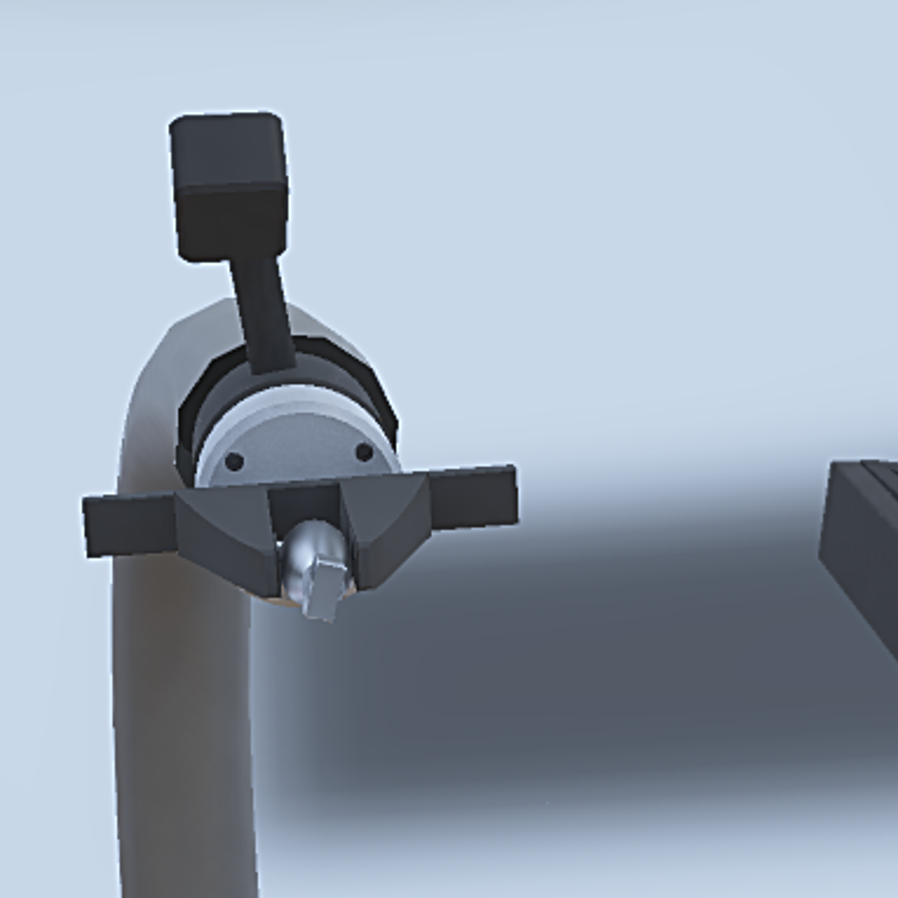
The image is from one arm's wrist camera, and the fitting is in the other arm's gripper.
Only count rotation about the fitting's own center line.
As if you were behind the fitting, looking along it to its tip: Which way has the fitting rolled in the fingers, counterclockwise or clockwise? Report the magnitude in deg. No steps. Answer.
Counterclockwise, 18°
